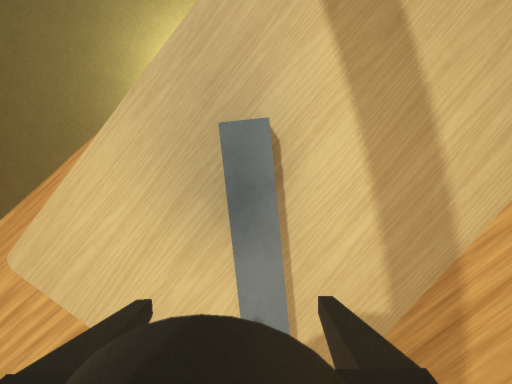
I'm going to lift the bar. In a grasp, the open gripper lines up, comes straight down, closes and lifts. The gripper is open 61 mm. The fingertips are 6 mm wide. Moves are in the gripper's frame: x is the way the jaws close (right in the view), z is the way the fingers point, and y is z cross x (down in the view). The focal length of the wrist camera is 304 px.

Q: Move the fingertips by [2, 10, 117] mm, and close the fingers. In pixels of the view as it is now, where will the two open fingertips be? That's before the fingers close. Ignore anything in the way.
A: [209, 243] and [290, 241]

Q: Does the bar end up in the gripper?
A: No
